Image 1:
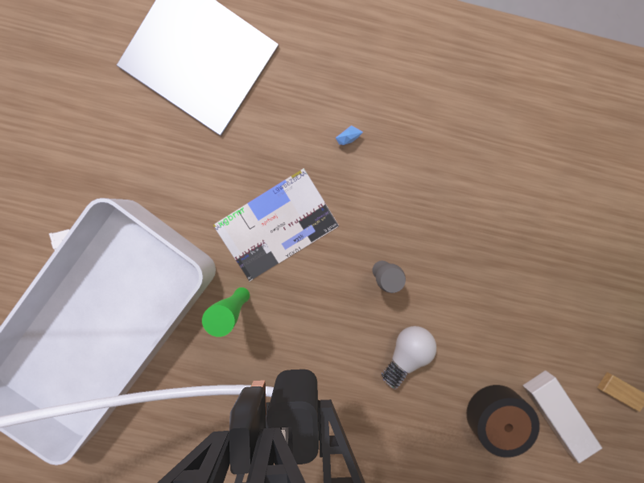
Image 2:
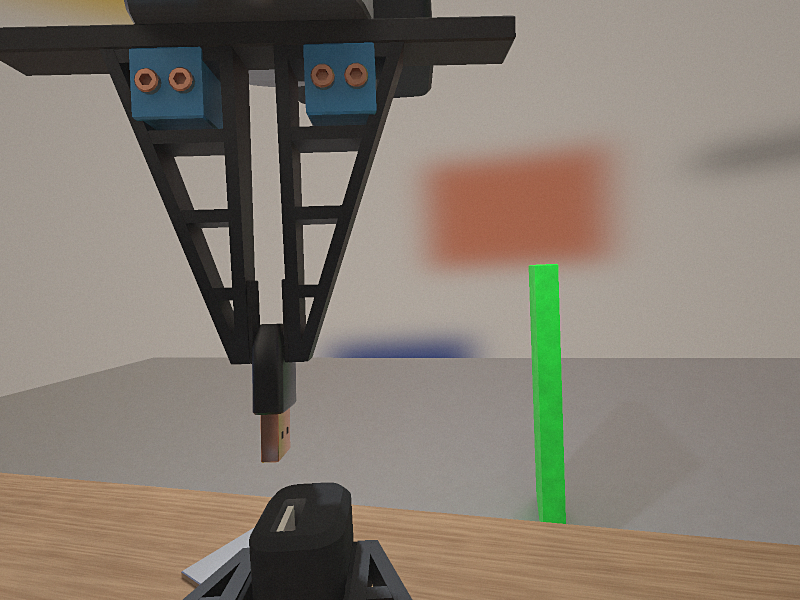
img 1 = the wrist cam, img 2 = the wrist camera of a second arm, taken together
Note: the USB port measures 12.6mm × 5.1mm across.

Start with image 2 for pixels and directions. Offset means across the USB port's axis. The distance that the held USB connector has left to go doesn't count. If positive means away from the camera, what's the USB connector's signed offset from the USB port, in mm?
+22.1 mm
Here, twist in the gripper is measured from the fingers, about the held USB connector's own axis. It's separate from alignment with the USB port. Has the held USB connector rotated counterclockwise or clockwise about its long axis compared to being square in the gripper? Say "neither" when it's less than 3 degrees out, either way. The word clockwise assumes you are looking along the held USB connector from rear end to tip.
neither
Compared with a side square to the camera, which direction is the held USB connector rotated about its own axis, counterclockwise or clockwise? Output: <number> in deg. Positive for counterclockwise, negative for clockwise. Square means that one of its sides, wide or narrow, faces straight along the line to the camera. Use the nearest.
-15
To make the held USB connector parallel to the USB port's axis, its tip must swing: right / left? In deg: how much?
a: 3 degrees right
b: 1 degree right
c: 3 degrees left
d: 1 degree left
a
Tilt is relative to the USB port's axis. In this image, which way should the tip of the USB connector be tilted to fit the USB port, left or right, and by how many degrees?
Right, 3 degrees
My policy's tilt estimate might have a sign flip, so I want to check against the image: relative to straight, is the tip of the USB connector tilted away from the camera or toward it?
The tip is tilted toward the camera.
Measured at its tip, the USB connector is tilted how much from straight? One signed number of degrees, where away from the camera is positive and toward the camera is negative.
-6°
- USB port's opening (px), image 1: (286, 443)
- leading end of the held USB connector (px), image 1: (259, 397)
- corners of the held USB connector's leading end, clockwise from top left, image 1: (252, 380), (265, 380), (266, 414), (254, 414)
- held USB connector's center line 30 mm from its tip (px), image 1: (242, 442)
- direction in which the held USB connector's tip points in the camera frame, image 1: [-0.03, 0.05, 1.00]
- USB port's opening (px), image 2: (289, 513)
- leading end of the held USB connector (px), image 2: (276, 455)
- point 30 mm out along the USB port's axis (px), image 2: (280, 374)
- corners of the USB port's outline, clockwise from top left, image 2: (285, 499), (307, 498), (294, 530), (269, 532)
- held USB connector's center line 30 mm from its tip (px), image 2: (275, 339)
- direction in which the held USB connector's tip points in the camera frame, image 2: [0.03, 1.00, -0.07]
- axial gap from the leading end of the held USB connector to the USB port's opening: 4.4 mm
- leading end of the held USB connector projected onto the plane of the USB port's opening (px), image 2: (277, 472)
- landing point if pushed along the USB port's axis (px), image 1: (261, 391)
